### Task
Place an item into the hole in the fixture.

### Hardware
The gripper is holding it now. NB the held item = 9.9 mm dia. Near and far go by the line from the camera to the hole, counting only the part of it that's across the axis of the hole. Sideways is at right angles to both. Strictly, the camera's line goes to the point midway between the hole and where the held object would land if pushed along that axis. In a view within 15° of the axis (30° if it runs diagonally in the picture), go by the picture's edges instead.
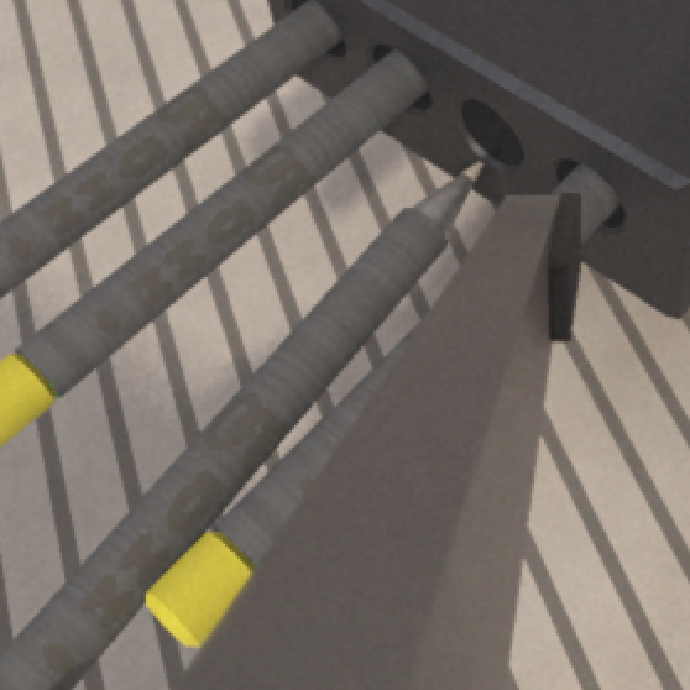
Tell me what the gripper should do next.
Tilt the item's rear end 6° toward the top of the picture and 3° to the far side, pivoting on its leading end. Shift the item 2.5 mm toward the top of the picture. Then push it straight in.
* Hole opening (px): x=489, y=136
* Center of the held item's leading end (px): x=480, y=163
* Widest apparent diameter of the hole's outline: 83 px
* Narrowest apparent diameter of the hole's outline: 38 px
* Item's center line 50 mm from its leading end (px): x=288, y=384
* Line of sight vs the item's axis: 61°
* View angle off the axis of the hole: 63°
